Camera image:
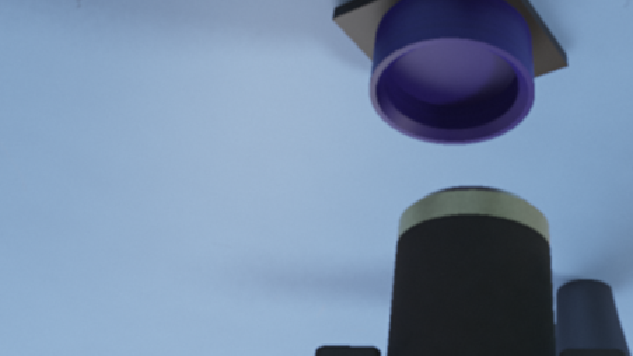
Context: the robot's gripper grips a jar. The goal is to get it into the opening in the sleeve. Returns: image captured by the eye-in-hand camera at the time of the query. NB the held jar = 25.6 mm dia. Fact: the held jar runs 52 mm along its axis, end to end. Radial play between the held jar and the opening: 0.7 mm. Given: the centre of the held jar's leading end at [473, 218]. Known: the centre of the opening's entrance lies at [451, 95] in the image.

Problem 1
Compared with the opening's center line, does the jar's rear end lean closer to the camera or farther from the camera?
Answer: Farther
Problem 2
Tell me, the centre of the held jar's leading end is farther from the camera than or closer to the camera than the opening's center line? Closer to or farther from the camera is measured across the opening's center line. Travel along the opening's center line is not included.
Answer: Closer
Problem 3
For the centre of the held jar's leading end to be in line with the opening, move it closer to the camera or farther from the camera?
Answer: Farther
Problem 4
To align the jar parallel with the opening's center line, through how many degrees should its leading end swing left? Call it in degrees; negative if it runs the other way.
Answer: 1
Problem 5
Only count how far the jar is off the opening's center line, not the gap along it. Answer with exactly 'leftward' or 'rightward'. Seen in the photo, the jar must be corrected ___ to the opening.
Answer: leftward
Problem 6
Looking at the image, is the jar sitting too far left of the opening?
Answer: No
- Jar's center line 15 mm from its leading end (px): [472, 305]
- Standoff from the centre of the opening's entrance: 0.029 m
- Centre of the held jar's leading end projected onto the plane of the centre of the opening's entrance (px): [473, 86]
